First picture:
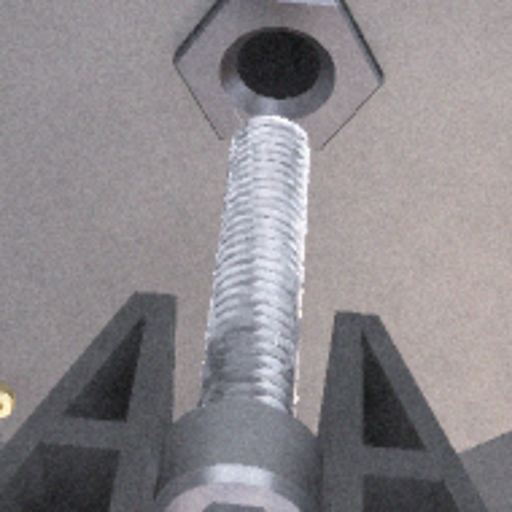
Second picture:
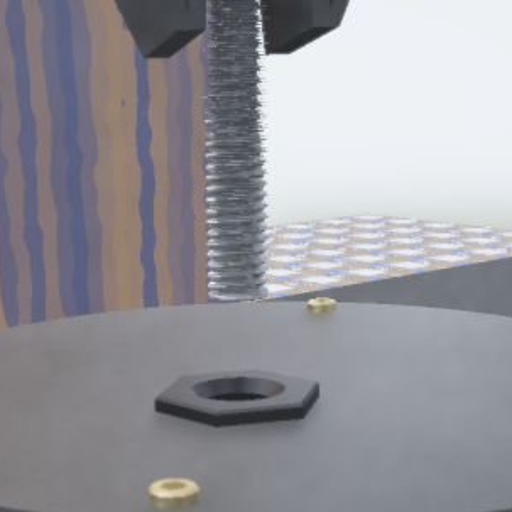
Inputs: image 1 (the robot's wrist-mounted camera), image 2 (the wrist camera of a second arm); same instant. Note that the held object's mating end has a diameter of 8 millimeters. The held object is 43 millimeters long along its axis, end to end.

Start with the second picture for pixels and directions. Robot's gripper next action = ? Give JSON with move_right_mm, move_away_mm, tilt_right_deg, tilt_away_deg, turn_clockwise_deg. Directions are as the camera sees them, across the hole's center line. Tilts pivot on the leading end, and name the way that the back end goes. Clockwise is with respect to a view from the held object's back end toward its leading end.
{"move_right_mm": -0.1, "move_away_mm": 0.4, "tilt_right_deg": 0, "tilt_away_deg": 0, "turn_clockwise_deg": 0}
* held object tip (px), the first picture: [271, 144]
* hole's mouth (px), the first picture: [277, 74]
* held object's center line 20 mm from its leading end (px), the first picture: [257, 293]
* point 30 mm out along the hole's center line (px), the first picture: [258, 279]
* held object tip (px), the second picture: [238, 296]
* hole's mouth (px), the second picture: [238, 388]
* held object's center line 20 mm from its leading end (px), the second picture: [236, 127]
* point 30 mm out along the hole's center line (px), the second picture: [235, 145]
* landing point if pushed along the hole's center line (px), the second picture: [239, 389]
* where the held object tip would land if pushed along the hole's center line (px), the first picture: [277, 71]
